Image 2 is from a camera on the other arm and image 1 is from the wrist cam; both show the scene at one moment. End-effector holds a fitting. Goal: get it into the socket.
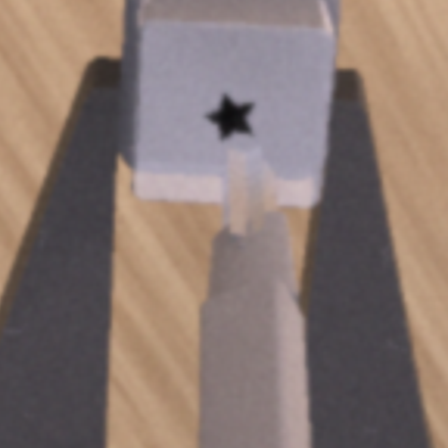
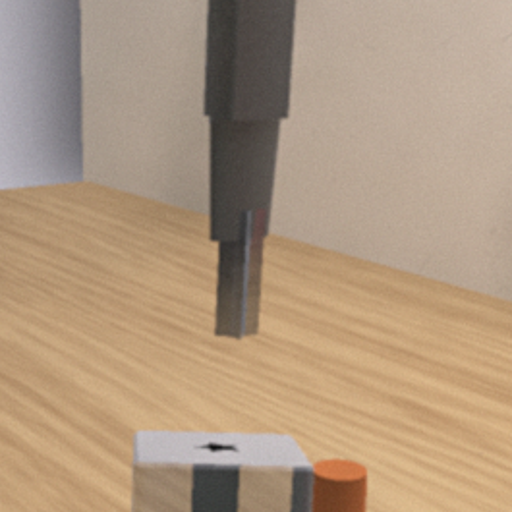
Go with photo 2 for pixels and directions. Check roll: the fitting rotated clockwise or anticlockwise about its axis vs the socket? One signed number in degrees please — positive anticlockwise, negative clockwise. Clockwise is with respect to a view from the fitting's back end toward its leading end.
29
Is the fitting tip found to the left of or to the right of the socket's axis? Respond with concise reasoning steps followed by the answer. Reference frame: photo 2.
Leading end at (234, 333), socket at (218, 447)
Gap along the axis ≈ 11.9 mm
Pushed straight in, it lands at (229, 447)
Its miss has a component of 10.3 px to the right
Scale that way ≈ 9.59 px/mm
Offset = 10.3 / 9.59 = 1.1 mm
=> right
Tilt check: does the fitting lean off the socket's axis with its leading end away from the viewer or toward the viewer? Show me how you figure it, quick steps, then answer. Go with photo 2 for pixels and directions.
If it were straight, the fitting would be seen about 84° from end-on
It's seen about 73° from end-on
Its back end leans 84 - 73 = 11° toward the viewer, so its leading end points away from the viewer
=> away
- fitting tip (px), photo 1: (247, 165)
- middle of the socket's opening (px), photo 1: (231, 117)
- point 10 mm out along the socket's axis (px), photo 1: (234, 156)
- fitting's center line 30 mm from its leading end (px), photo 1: (252, 381)
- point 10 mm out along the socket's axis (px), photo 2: (223, 352)
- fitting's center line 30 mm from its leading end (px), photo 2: (250, 20)
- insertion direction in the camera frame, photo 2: [-0.03, 0.98, 0.22]
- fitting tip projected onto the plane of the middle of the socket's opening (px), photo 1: (242, 119)
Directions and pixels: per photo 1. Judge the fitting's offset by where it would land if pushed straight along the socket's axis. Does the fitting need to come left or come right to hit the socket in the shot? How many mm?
Left, 1.0 mm
